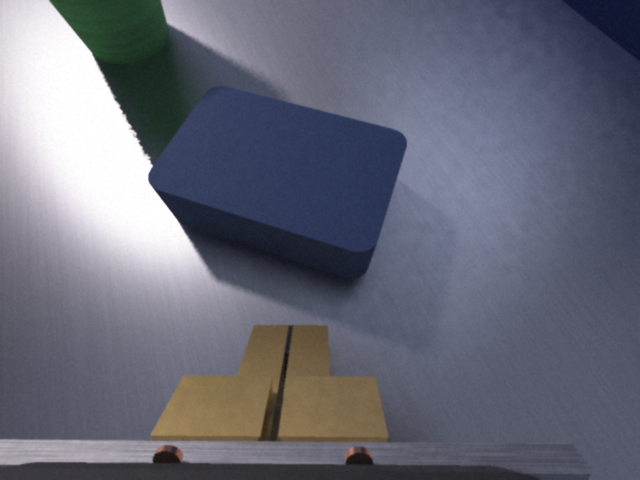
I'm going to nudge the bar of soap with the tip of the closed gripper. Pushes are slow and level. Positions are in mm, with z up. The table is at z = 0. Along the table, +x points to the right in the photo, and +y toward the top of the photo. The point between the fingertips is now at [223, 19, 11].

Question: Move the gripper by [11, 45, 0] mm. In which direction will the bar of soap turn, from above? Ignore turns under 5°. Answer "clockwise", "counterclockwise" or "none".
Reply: counterclockwise

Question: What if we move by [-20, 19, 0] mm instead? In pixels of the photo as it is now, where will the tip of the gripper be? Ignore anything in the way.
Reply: [238, 286]
